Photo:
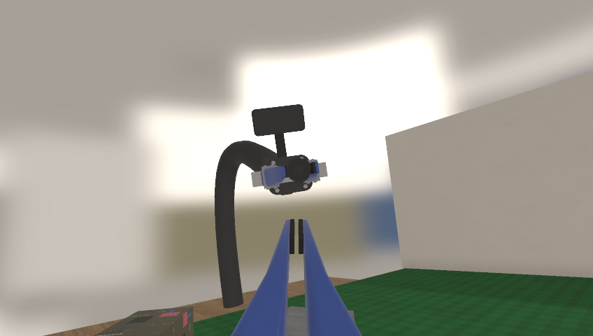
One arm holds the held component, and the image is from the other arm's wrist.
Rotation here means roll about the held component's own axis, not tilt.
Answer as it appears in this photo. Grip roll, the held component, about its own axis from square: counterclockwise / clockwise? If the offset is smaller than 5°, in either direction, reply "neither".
clockwise
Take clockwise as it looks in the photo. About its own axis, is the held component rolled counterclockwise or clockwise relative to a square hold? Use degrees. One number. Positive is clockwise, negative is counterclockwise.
19
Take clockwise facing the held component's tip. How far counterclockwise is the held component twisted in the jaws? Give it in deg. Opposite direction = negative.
-19
